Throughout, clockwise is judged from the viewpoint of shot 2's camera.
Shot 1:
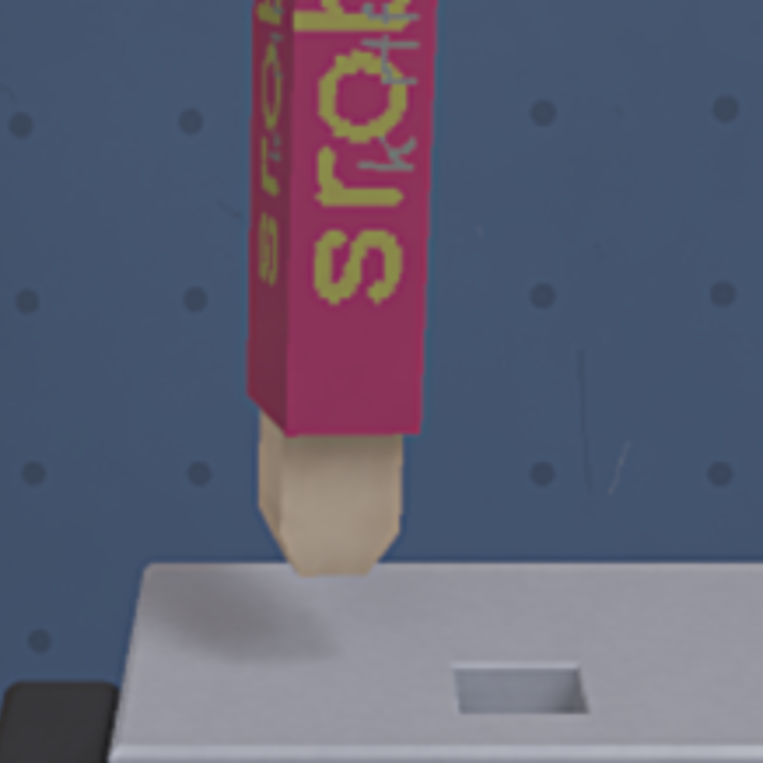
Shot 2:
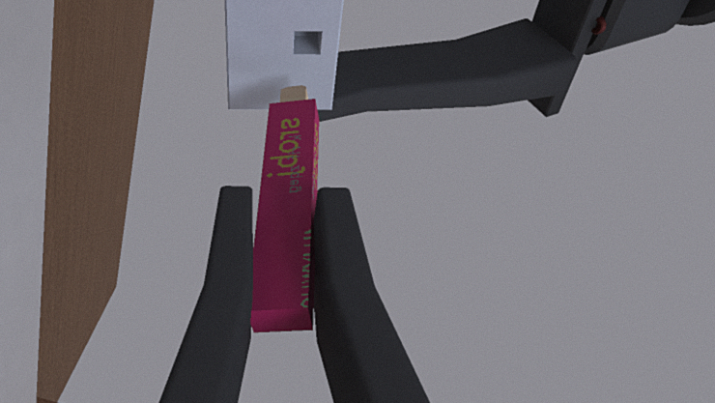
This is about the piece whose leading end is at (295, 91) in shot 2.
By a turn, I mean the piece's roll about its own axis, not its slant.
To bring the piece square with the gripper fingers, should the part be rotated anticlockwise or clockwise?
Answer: clockwise
